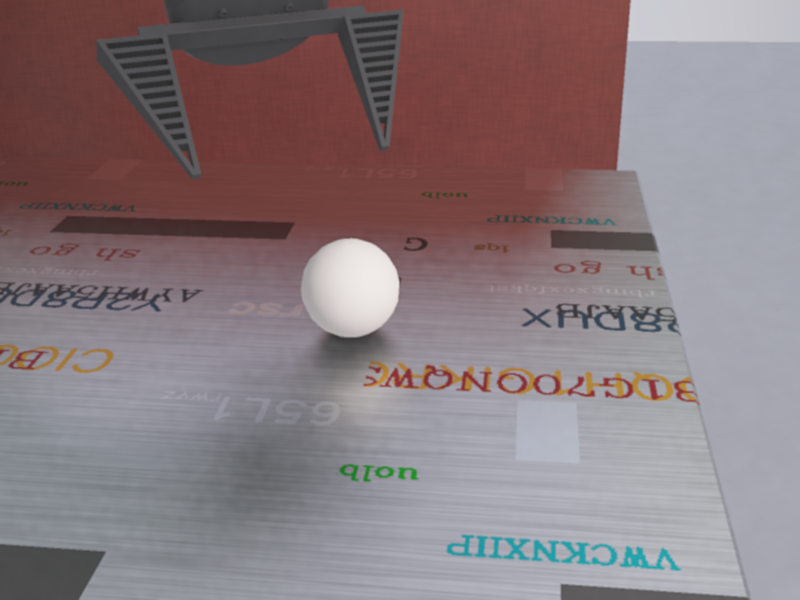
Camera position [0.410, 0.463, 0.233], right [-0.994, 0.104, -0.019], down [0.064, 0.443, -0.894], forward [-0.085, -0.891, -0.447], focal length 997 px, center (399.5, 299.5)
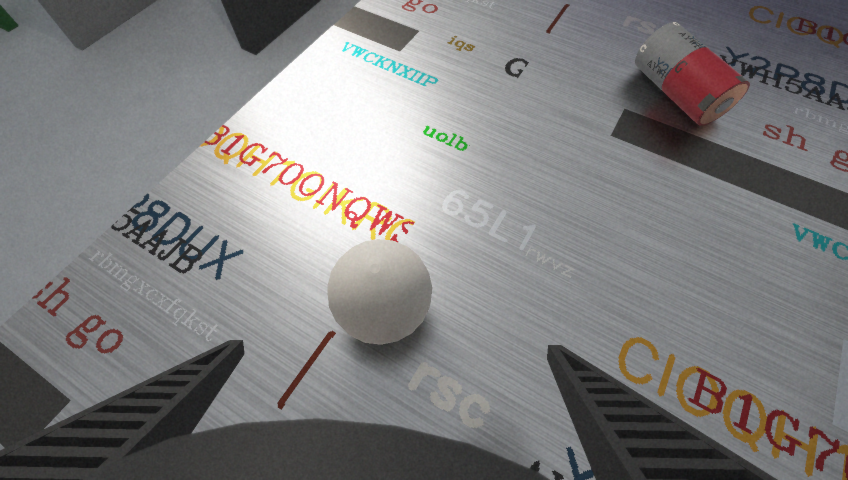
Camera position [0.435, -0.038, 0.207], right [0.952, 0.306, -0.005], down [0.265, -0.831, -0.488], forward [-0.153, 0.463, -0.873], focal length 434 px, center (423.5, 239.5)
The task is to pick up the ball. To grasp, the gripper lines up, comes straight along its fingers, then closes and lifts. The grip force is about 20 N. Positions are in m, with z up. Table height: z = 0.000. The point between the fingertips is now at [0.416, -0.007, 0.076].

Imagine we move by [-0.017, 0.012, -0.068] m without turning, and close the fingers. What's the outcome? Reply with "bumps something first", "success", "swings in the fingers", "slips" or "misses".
misses

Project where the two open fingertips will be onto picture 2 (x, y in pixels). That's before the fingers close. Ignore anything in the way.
[278, 351] and [478, 354]

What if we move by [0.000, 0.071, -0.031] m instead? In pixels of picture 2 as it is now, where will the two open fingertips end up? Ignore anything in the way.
[349, 214] and [558, 216]

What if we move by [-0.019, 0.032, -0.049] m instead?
[282, 295] and [490, 298]

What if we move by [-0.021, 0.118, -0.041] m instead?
[349, 141] and [527, 143]

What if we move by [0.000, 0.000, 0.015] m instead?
[221, 331] and [559, 336]

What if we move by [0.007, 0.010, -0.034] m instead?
[305, 352] and [548, 356]

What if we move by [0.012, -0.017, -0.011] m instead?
[266, 421] and [569, 427]

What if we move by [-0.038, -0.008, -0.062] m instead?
[207, 376] and [420, 380]
